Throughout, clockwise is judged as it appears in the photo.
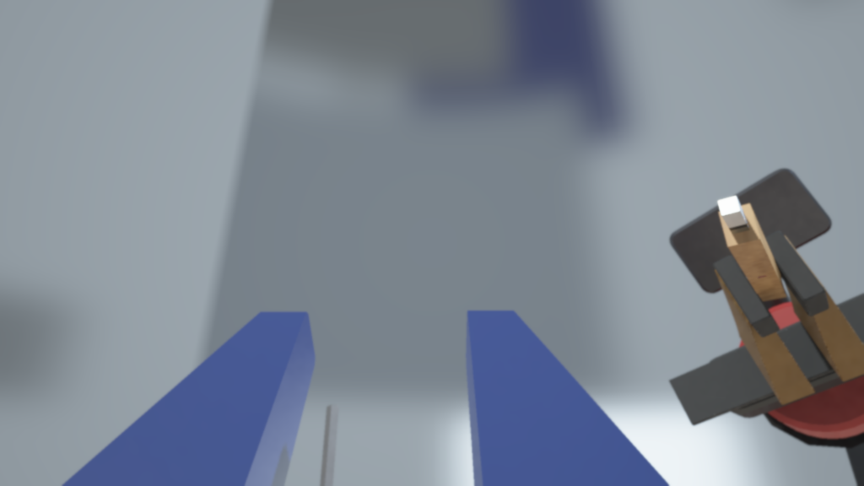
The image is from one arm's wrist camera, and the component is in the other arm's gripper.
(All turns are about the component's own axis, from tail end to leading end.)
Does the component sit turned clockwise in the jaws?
Yes
